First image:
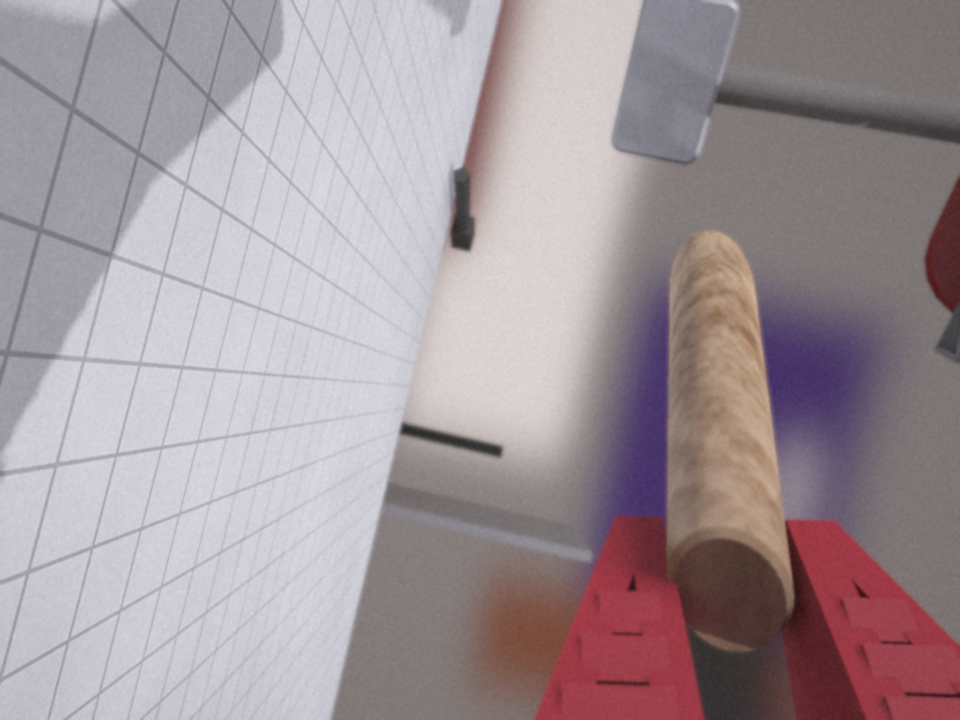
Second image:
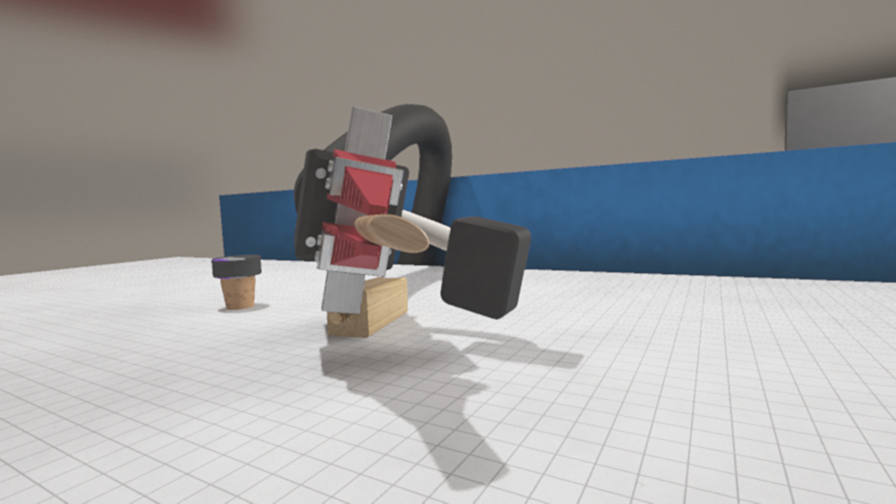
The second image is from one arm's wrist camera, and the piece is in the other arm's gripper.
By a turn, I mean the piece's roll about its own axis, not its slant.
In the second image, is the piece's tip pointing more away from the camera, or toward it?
toward
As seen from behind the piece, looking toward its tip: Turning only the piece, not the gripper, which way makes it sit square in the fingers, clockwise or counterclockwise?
clockwise
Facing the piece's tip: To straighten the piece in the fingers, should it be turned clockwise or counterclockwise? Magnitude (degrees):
counterclockwise, 14°
